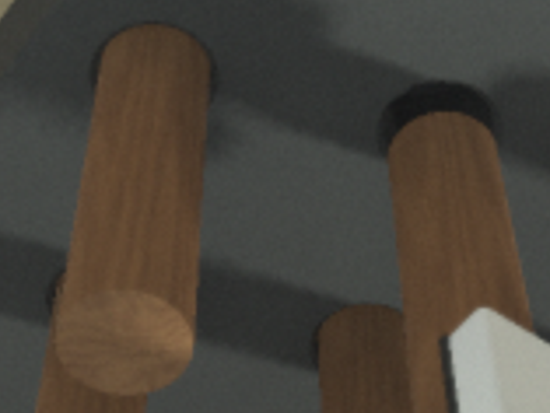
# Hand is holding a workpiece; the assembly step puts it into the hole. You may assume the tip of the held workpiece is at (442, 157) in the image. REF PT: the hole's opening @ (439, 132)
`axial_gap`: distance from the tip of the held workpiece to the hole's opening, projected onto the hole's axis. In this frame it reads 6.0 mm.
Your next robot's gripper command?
It's lined up and straight, so push it straight in.
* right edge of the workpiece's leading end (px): (496, 149)
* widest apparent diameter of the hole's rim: 110 px
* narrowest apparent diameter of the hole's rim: 91 px
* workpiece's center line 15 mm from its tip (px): (453, 229)
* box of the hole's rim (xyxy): [384, 85, 494, 177]
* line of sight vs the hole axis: 34°
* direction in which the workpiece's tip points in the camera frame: [-0.02, -0.55, 0.83]
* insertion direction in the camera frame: [-0.02, -0.55, 0.83]
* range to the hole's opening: 21.1 cm
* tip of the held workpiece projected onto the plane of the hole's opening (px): (438, 131)
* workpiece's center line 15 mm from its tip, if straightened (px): (453, 229)
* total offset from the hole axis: 0 mm
